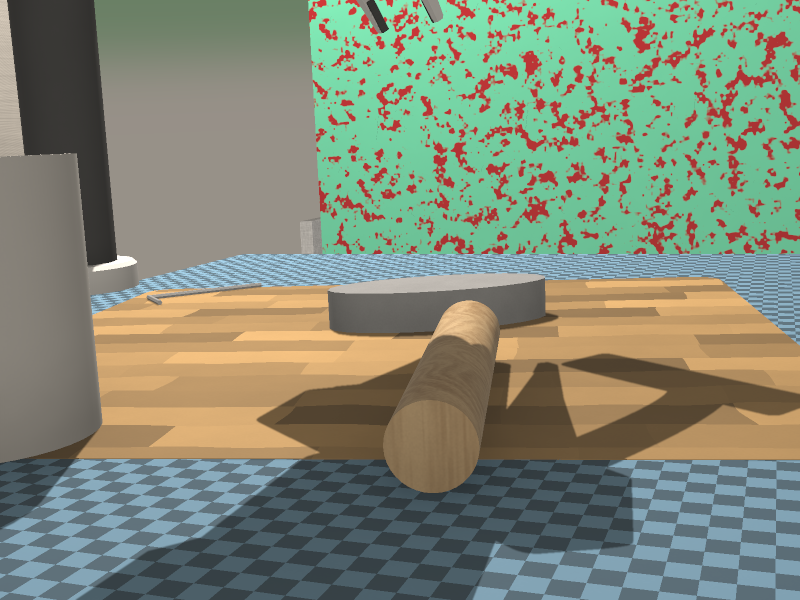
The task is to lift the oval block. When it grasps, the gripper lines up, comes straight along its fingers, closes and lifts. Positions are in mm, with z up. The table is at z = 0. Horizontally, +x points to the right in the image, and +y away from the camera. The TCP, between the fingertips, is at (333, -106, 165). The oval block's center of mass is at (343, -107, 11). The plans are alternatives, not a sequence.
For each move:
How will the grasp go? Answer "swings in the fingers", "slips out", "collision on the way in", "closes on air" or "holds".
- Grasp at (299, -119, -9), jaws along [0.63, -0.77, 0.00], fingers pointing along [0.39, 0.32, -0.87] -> collision on the way in
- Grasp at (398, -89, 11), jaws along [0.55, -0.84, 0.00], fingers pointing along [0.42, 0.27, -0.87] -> slips out
